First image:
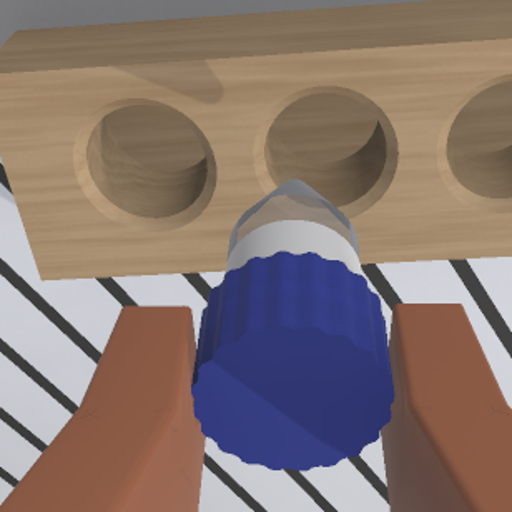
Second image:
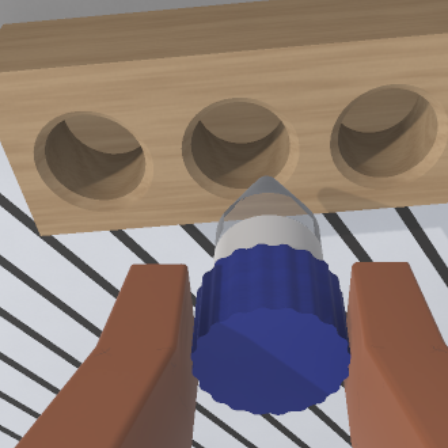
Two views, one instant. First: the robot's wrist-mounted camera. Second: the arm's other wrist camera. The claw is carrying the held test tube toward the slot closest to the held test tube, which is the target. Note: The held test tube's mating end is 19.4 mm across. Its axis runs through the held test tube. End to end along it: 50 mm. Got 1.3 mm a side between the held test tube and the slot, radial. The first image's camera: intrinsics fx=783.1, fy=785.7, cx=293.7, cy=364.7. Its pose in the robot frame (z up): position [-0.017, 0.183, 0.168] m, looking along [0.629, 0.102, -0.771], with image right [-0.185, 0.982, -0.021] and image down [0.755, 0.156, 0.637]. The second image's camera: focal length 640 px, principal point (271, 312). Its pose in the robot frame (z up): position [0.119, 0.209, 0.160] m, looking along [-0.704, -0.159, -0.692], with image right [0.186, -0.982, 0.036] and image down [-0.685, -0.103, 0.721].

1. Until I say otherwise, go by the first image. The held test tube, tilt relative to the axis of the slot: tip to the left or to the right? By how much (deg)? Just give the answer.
1 deg left

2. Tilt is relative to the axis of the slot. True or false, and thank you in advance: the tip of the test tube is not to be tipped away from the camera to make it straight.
False

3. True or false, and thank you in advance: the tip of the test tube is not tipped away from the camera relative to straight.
True

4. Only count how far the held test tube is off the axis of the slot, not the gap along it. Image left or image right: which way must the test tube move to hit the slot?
Image right

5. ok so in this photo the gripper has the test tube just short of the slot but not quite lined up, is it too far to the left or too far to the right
too far to the left
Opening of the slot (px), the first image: (325, 158)
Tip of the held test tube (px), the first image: (294, 192)
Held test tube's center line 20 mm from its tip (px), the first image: (293, 261)
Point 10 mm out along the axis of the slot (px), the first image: (326, 184)
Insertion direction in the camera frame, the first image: [0.02, -0.64, 0.77]
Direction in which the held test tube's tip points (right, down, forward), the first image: [0.00, -0.67, 0.74]
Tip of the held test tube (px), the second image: (266, 186)
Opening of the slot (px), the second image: (240, 152)
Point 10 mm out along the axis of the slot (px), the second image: (240, 178)
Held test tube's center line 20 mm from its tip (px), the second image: (268, 245)
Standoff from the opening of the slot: 13 mm
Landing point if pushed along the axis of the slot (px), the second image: (264, 151)
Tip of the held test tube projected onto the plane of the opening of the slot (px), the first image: (295, 158)
